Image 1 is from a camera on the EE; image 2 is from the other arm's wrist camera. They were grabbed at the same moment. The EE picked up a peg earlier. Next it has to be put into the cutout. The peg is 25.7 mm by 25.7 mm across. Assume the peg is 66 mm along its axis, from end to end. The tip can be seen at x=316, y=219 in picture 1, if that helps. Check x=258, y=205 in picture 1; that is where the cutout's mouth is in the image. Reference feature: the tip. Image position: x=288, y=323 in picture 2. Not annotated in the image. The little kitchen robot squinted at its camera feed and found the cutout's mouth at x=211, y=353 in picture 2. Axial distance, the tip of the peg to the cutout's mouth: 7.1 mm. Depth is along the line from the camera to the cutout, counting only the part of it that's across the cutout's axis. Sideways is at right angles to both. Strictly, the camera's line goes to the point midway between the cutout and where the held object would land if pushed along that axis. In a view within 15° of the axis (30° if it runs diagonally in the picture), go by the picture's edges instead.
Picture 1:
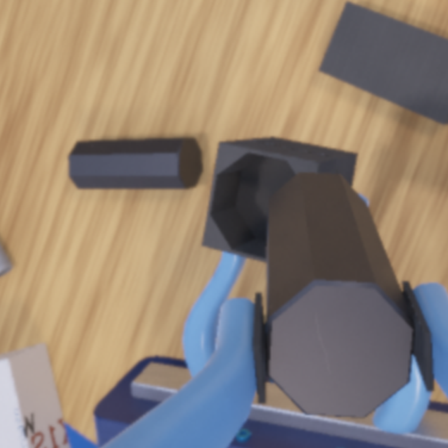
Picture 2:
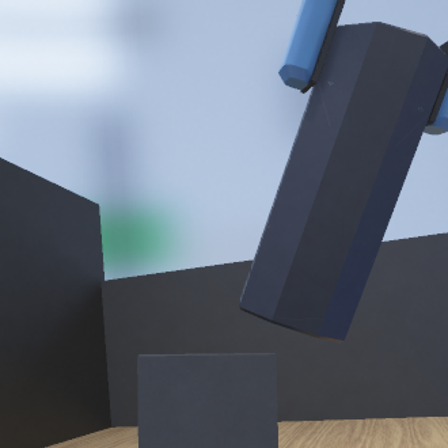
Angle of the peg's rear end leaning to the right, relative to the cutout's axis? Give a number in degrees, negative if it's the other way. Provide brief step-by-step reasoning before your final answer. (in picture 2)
Tip at x=288, y=323
50 mm back along its center line: x=361, y=119
If it were straight, that would be at x=283, y=123
The difference has a component of 74.0 px to the right
At about 4.31 px/mm, that's 74.0 / 4.31 = 17.2 mm
Its rear end leans asin(17.2 / 50) = 20° that way, so its tip points to the left
=> 20
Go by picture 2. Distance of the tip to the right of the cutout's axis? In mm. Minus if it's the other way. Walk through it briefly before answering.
Tip at x=288, y=323, cutout at x=211, y=353
Gap along the axis ≈ 7.1 mm
Pushed straight in, it lands at x=288, y=352
Its miss has a component of 77.3 px to the right
Scale that way ≈ 4.12 px/mm
Offset = 77.3 / 4.12 = 18.8 mm
=> 18.8
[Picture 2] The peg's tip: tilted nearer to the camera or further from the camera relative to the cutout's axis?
further
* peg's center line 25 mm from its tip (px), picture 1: x=323, y=257
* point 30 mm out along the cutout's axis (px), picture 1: x=217, y=220
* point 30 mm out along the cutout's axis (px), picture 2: x=209, y=234
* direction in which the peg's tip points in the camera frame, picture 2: [-0.30, 0.94, 0.16]
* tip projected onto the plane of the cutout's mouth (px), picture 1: x=323, y=215
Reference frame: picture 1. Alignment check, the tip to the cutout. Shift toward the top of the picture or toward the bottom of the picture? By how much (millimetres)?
9.4 mm up
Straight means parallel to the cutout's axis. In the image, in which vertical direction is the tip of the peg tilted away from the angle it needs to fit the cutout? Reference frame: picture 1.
Up
